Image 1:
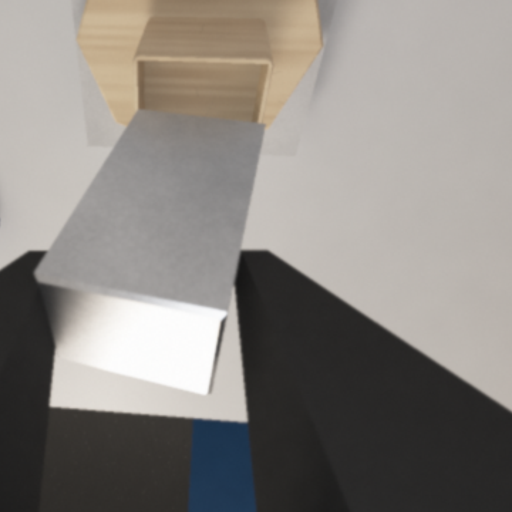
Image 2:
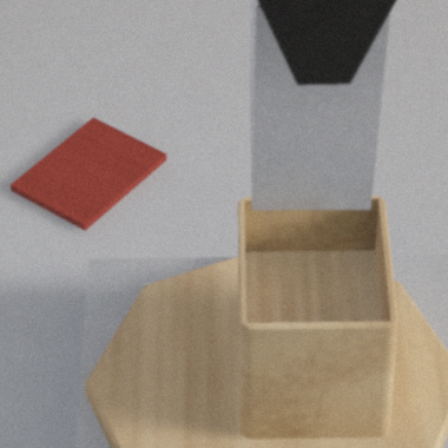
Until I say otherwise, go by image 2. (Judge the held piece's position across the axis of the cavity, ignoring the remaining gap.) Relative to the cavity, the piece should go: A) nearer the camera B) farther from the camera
A
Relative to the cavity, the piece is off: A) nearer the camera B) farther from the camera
B
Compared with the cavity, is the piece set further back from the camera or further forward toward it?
Further back
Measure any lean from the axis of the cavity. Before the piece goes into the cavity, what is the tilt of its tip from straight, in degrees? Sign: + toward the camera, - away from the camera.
-8.8°
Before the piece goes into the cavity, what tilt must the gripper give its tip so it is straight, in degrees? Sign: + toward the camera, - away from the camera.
+8.8°
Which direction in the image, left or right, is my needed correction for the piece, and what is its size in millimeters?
Right, 2 mm
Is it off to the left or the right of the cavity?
left
